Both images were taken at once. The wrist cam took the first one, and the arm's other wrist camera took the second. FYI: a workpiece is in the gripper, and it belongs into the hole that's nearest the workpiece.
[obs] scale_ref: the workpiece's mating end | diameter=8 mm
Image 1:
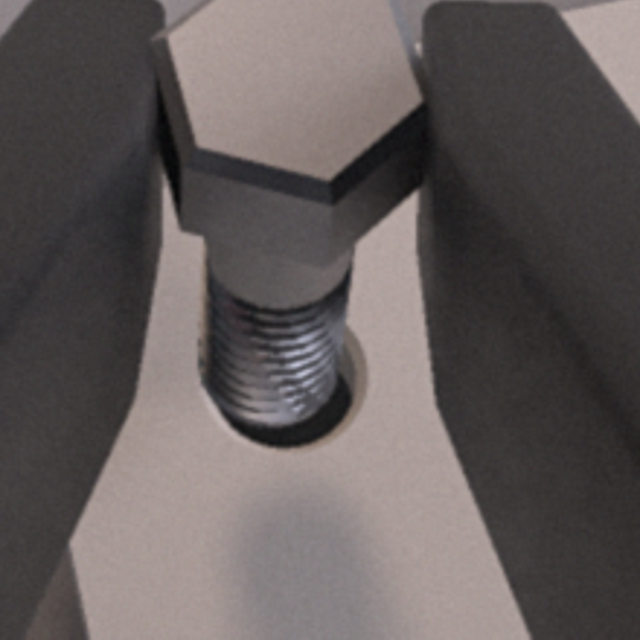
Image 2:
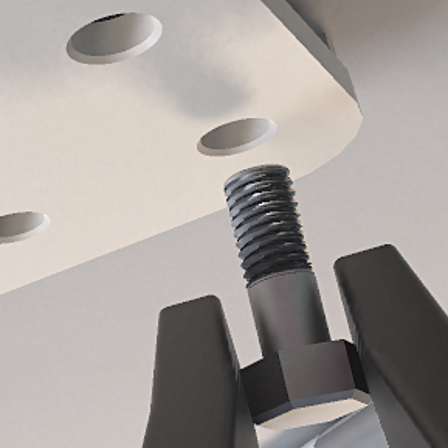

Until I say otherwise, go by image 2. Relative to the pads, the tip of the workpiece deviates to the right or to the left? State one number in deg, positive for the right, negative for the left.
2.2
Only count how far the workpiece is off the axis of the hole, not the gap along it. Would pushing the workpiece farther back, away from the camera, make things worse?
No
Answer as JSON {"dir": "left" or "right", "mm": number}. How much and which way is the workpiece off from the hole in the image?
{"dir": "right", "mm": 1.0}
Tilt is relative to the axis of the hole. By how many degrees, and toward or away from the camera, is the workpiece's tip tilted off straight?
1.8 degrees, toward the camera.
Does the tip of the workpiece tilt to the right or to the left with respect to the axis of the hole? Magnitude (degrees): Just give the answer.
Right, 1.1°
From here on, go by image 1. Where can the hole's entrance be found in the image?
[284, 374]
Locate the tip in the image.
[268, 363]
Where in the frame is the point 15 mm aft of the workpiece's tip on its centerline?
[281, 217]
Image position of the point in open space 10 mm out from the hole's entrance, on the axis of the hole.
[289, 289]
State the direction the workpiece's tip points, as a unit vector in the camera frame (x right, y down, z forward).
[-0.06, 0.70, 0.72]
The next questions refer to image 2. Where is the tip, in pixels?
[255, 177]
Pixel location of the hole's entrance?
[236, 137]
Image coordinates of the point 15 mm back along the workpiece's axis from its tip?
[285, 301]
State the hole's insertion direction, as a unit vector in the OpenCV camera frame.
[-0.20, -0.94, 0.28]
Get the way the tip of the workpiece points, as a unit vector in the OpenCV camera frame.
[-0.19, -0.95, 0.24]
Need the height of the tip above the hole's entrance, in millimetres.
6.4 mm
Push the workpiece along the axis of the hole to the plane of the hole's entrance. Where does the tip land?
[242, 126]
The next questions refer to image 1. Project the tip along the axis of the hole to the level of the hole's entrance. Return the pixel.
[266, 416]
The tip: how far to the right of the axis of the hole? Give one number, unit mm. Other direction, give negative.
-0.9
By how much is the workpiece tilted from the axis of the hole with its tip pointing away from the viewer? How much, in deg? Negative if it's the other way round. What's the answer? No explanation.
-1.8
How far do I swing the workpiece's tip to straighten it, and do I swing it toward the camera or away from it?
1.8°, away from the camera
